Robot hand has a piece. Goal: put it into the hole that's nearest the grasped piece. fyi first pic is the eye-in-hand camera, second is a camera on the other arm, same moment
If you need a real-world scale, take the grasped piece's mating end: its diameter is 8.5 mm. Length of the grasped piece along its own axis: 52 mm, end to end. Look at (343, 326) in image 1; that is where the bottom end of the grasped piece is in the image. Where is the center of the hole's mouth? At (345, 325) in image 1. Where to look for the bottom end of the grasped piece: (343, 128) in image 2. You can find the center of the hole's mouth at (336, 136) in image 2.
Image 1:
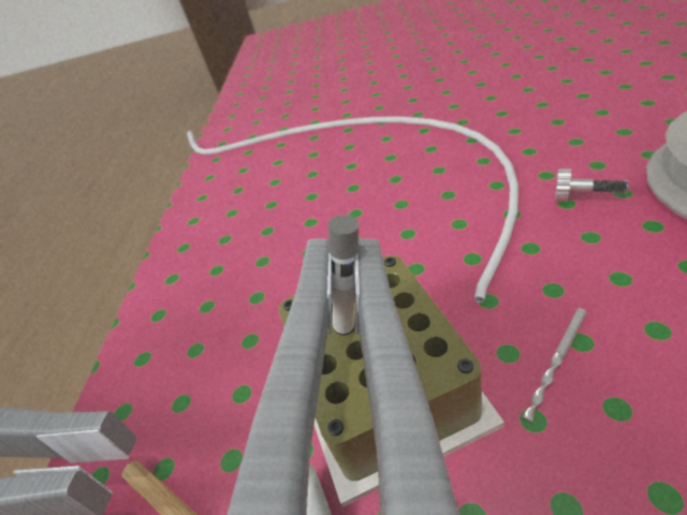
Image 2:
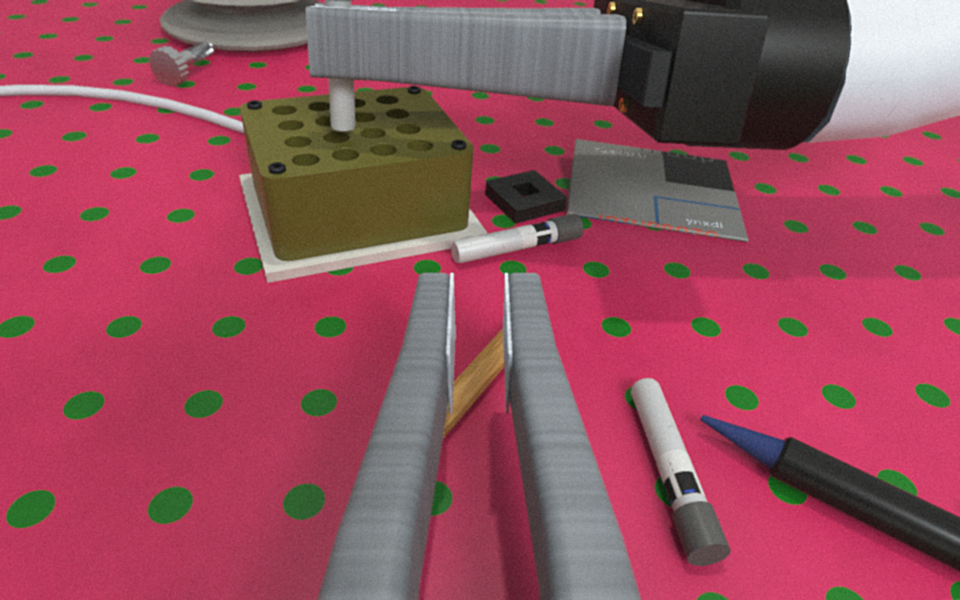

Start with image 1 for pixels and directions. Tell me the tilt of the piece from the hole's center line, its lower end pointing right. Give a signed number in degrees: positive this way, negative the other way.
-12.2

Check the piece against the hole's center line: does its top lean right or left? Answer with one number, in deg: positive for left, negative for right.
-12.2

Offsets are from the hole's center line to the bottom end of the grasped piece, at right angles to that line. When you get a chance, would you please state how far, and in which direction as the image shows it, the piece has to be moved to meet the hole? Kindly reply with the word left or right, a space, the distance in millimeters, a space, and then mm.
right 0.8 mm

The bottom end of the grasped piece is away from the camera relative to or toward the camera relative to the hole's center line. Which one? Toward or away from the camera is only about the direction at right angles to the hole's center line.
toward

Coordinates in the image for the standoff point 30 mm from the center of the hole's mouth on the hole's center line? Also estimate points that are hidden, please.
(328, 276)

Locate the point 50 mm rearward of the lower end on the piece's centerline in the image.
(343, 230)

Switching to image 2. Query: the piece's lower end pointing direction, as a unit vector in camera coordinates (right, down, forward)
[-0.06, 0.88, 0.47]

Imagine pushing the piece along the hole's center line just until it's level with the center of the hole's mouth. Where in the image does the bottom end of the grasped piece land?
(343, 137)

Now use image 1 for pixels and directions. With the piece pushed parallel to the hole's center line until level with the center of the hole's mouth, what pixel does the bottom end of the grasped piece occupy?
(345, 331)
